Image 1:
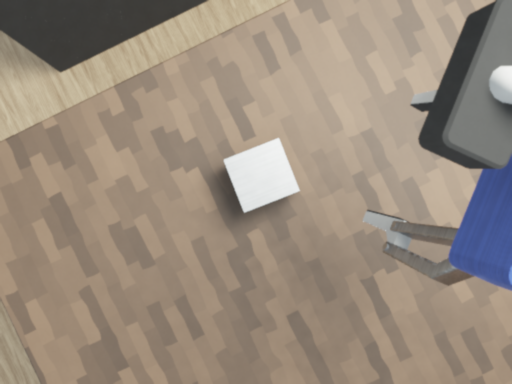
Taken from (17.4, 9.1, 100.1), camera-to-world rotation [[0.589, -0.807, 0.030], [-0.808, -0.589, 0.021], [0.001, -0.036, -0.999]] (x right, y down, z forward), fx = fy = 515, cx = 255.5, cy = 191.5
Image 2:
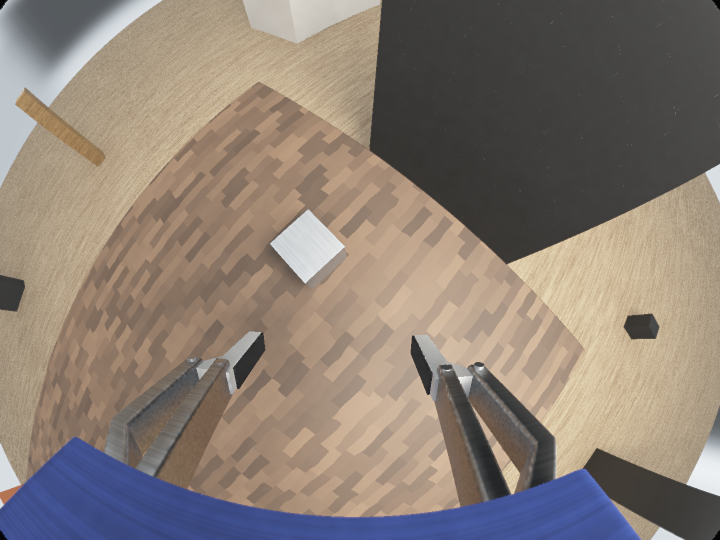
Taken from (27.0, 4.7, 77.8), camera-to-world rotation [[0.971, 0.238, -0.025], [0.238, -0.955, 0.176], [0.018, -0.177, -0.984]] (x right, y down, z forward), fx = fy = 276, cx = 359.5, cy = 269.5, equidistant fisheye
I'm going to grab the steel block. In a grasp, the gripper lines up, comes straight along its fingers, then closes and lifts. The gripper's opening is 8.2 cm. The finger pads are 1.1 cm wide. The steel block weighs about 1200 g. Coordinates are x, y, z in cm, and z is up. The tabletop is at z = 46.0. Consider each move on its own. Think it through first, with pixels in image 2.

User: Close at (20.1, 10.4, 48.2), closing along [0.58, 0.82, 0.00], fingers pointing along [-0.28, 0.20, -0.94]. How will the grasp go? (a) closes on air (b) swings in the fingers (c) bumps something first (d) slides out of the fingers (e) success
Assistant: Open fingertips: (279, 277) and (335, 230)
Their height above the table: 2.2 cm
Way in: clear.
The fingers overlap it by 3.3 cm from their tips.
Width at the pads: 5.3 cm
Once gripped, the pads press on it head-on.
Weight: about 1200 g
Center of mass: (310, 251)
The pads can hold that.
Answer: e

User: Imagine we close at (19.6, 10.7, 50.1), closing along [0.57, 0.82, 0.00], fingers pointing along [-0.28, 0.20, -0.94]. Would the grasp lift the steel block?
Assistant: Open fingertips: (270, 270) and (330, 220)
Their height above the table: 4.1 cm
Way in: clear.
The fingers overlap it by 1.3 cm from their tips.
Width at the pads: 5.4 cm
Once gripped, the pads press on it head-on.
Weight: about 1200 g
Center of mass: (310, 251)
The pads can hold that.
Answer: Yes
